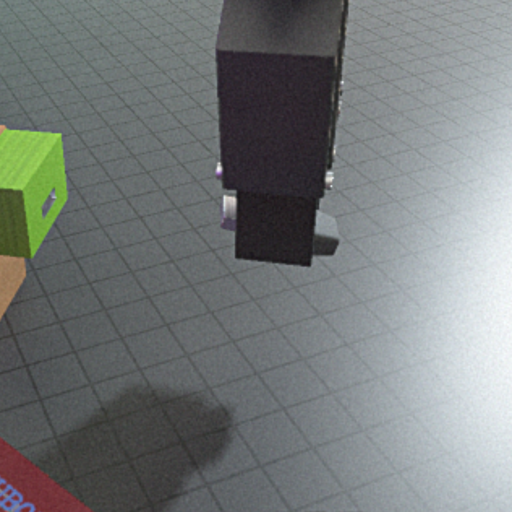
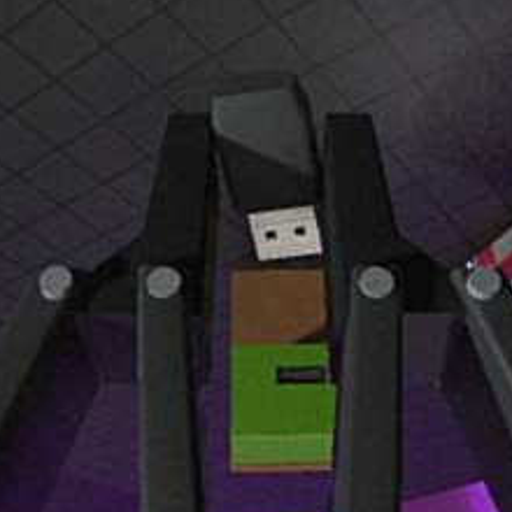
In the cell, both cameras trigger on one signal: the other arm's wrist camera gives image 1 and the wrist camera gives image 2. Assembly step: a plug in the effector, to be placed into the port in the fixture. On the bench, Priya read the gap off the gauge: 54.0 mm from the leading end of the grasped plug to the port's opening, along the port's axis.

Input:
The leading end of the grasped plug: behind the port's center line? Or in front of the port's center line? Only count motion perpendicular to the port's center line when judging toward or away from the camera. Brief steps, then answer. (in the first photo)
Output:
The first photo: leading end at [221, 211], port at [48, 203]
The second photo: leading end at [290, 249], port at [301, 375]
Let g be the gap along the axis, d the offset away from the first photo's camera, and s the offset downward in the first photo
s ≈ -2.6 mm
In the first photo it looks 52.0 mm out along the axis: 0.95 g + 0.33 d = 52.0
In the second photo it looks -3.8 mm across the axis (right is positive): -0.89 d + 0.45 s = -3.8
Solving: g = 53.7 mm, d = 3.0 mm
=> behind
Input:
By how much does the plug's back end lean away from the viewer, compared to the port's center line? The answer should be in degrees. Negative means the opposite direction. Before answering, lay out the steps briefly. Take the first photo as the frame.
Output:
If it were straight, the plug would be seen about 83° from end-on
It's seen about 100° from end-on
Its back end leans 100 - 83 = 17° away from the viewer, so its leading end points toward the viewer
=> 17
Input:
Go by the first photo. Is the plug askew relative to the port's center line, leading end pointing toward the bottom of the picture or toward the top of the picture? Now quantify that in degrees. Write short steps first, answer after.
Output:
Leading end at [221, 211]
30 mm back along its center line: [317, 233]
If it were straight, that would be at [323, 221]
The difference has a component of 12.3 px toward the bottom of the picture
At about 3.36 px/mm, that's 12.3 / 3.36 = 3.7 mm
Its back end leans asin(3.7 / 30) = 7° that way, so its leading end points toward the top of the picture
=> 7° up
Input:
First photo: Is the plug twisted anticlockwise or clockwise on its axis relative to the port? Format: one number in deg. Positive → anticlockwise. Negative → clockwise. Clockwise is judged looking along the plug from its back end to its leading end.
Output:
-1
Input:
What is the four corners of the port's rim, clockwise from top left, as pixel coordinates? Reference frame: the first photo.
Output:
[54, 186], [55, 199], [43, 220], [41, 206]
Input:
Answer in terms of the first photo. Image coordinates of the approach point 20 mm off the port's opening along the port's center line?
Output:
[110, 209]
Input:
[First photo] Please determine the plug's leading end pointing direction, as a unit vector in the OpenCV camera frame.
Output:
[-0.97, -0.22, -0.06]
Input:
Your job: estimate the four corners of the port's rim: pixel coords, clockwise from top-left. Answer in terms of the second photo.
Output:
[275, 366], [326, 365], [327, 383], [275, 384]
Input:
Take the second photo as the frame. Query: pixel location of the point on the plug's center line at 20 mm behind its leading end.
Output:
[270, 160]
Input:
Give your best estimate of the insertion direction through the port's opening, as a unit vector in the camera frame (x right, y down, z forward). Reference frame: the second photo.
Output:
[0.00, 0.63, 0.77]
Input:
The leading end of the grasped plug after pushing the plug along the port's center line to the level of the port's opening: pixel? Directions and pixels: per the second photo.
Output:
[285, 377]
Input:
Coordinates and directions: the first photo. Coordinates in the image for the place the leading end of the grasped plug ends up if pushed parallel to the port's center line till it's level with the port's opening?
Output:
[52, 195]
